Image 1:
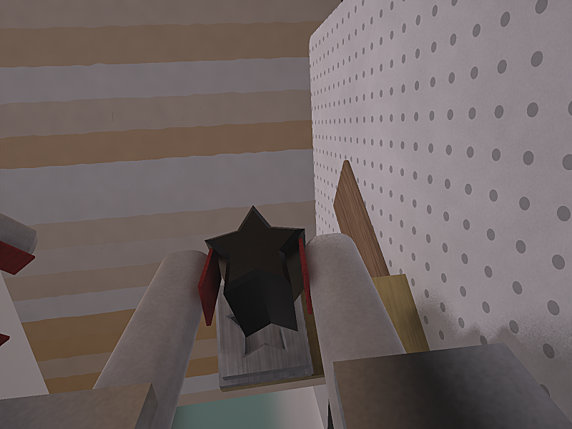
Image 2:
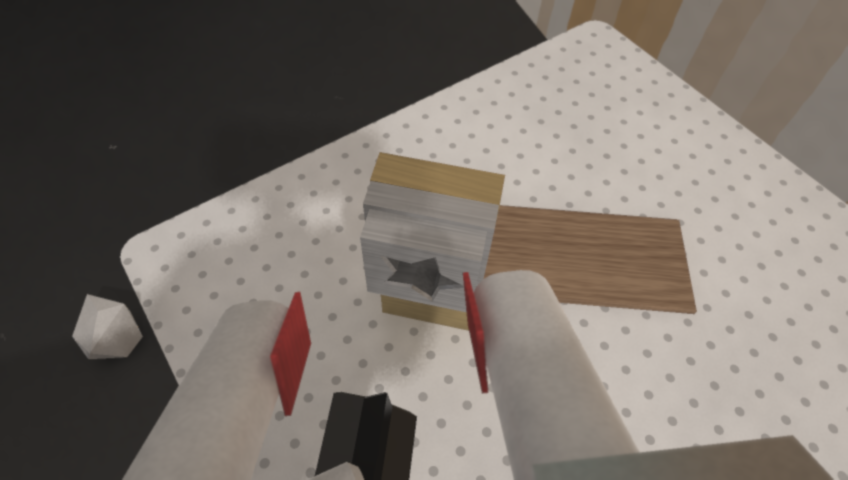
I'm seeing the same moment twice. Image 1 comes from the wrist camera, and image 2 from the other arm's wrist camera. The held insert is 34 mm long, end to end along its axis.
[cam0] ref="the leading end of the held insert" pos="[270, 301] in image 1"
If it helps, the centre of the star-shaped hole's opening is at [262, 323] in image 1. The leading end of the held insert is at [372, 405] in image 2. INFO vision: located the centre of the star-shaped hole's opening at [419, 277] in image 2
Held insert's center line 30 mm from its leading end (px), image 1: [257, 255]
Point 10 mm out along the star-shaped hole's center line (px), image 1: [262, 316]
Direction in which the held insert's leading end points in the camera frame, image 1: [0.08, 0.58, 0.81]
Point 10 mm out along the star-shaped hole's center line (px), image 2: [412, 305]
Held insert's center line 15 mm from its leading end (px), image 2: [362, 459]
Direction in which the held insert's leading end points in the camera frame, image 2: [0.11, -0.76, 0.65]
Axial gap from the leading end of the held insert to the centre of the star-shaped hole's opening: 42.0 mm
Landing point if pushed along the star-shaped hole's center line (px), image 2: [406, 277]
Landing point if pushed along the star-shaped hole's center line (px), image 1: [266, 333]
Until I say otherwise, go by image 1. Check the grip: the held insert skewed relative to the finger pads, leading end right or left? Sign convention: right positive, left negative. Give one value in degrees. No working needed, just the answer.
0
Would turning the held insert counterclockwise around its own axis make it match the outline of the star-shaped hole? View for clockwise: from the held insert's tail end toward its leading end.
Yes
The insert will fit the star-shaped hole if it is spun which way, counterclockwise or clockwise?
counterclockwise
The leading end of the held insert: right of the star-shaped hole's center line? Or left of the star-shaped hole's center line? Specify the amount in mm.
Right, 1.8 mm
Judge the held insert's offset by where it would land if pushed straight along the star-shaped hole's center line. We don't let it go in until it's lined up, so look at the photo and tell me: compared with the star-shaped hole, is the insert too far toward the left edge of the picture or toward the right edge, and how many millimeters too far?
Toward the right edge, 1.8 mm
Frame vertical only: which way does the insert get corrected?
Toward the top
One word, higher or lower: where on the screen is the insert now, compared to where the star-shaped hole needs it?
lower
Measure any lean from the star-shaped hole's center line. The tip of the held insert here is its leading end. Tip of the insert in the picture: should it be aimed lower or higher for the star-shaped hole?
higher
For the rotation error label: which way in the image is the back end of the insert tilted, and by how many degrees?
Left, 8°
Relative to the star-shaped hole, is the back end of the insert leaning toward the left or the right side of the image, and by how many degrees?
Toward the left side, 8 degrees
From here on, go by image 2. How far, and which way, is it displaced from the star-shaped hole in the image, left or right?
3.9 mm left
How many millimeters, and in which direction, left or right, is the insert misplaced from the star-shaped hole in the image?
3.9 mm, left
